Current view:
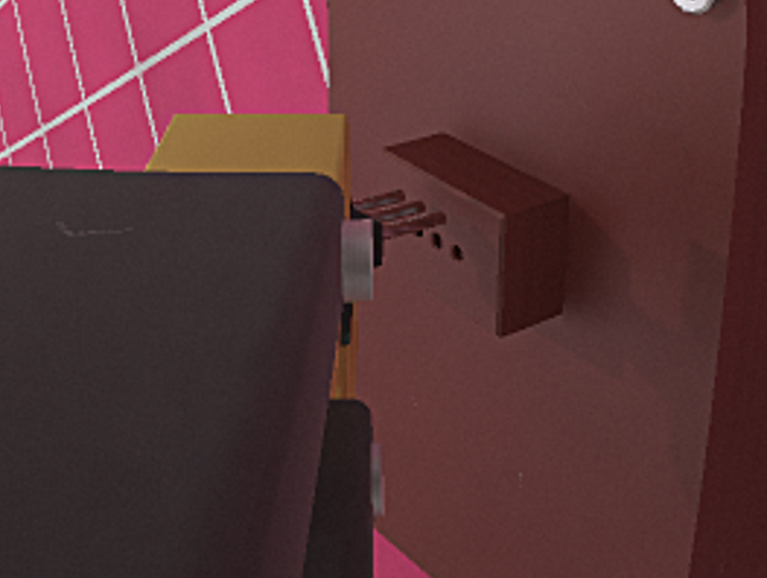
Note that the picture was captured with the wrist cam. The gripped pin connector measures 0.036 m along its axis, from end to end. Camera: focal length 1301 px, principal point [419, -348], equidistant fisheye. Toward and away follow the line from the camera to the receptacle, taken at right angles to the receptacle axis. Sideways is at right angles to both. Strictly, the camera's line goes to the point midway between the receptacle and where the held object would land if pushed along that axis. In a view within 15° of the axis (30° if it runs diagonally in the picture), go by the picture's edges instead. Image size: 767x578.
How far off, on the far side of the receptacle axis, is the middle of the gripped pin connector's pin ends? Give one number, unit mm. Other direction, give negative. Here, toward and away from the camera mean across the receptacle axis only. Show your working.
Tip at [421, 206], receptacle at [436, 241]
Gap along the axis ≈ 2.2 mm
Pushed straight in, it lands at [438, 201]
Its miss has a component of 14.2 px to the near side
Scale that way ≈ 5.17 px/mm
Offset = 14.2 / 5.17 = 2.7 mm
So: -2.7

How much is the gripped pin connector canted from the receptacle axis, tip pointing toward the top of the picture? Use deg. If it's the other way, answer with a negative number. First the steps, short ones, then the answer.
Tip at [421, 206]
10 mm back along its center line: [340, 227]
If it were straight, that would be at [339, 229]
The difference has a component of 2.1 px toward the top of the picture
At about 9.88 px/mm, that's 2.1 / 9.88 = 0.2 mm
Its back end leans asin(0.2 / 10) = 1° that way, so its tip points toward the bottom of the picture
So: -1

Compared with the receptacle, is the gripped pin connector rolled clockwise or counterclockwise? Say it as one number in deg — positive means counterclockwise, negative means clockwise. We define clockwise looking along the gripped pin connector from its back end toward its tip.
2

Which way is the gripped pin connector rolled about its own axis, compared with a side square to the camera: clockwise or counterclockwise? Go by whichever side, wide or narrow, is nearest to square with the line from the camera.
Clockwise

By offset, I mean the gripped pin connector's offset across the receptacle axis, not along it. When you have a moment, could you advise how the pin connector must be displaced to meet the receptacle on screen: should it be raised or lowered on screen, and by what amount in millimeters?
Lowered, 4.0 mm

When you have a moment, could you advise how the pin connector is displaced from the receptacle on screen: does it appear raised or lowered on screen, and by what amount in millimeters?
Raised, 4.0 mm

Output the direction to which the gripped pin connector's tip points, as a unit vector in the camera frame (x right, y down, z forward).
[0.80, 0.03, 0.60]

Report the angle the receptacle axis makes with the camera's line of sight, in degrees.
58°

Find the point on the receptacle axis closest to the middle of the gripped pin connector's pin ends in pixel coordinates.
[419, 246]
